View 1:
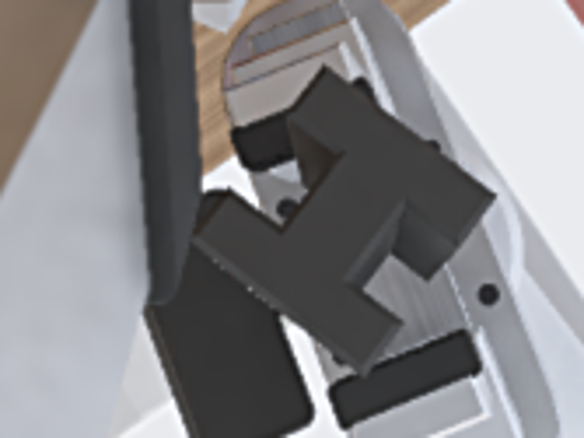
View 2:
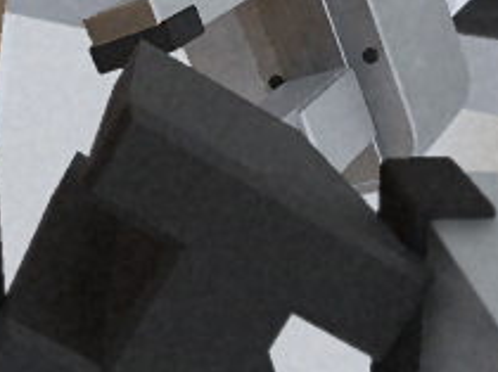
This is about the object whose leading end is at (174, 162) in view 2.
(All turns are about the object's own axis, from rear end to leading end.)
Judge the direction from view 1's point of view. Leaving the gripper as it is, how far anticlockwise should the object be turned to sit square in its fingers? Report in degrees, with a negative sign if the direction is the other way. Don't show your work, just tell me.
-31

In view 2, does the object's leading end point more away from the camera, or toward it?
Away
